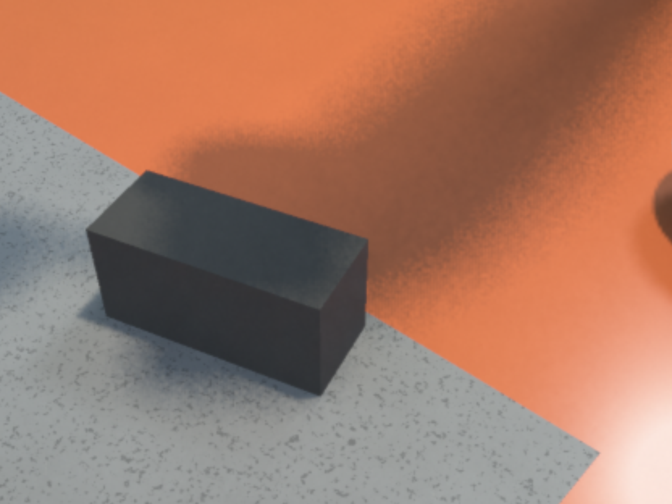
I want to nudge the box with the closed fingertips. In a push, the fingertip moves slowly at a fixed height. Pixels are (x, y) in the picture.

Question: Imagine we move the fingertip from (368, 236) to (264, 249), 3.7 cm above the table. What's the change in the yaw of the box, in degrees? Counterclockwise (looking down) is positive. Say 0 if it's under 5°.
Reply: -19
